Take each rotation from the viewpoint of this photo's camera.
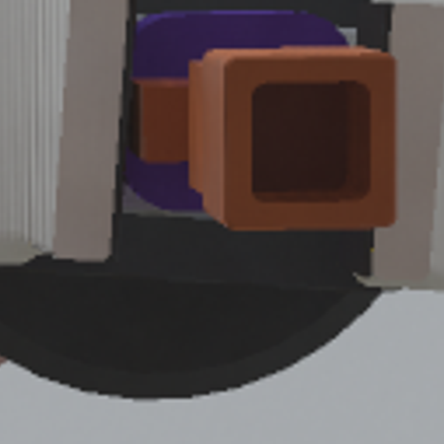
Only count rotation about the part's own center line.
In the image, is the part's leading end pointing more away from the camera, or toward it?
toward
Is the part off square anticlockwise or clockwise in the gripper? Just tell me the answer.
anticlockwise
